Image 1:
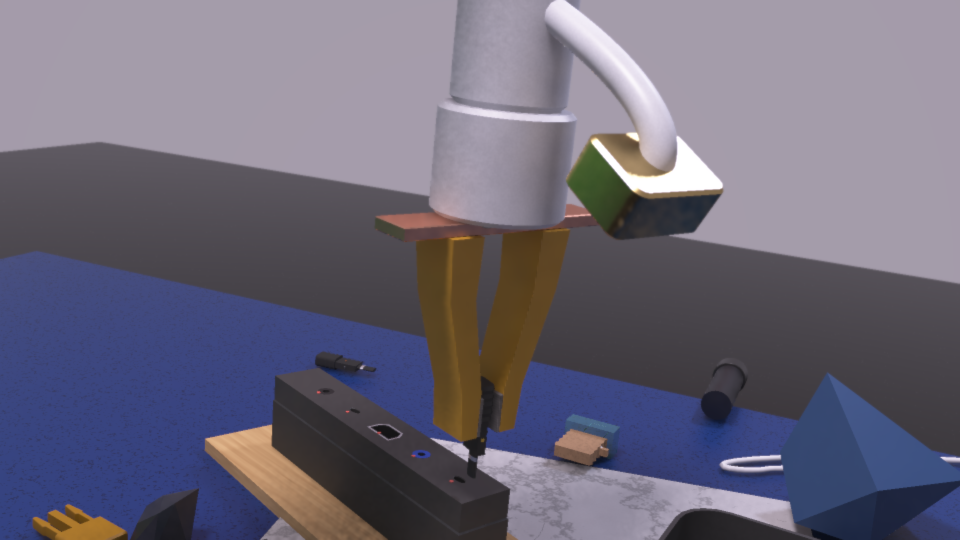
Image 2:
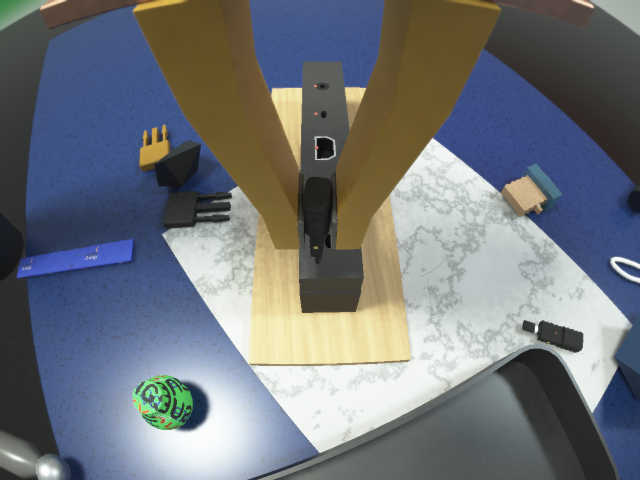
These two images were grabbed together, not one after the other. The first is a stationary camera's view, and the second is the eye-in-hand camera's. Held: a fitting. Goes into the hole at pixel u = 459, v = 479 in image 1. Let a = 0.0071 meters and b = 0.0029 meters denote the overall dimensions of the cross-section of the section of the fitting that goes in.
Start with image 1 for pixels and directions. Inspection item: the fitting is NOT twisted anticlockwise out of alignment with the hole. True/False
True
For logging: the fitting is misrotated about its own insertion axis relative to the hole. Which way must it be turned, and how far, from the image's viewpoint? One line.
counterclockwise 8 degrees
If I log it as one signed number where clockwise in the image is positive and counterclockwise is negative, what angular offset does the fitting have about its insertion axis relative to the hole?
8°
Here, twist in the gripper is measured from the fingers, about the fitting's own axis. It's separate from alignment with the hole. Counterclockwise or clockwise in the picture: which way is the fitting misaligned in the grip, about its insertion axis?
clockwise
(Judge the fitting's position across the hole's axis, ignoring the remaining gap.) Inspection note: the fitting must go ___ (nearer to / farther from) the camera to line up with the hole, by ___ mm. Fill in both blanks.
Farther from, 14.6 mm
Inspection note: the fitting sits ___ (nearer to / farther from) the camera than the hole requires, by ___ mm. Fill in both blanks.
Nearer to, 14.6 mm
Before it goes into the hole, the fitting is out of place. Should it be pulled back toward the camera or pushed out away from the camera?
Pushed out
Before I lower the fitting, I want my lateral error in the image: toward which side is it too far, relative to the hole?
The right.
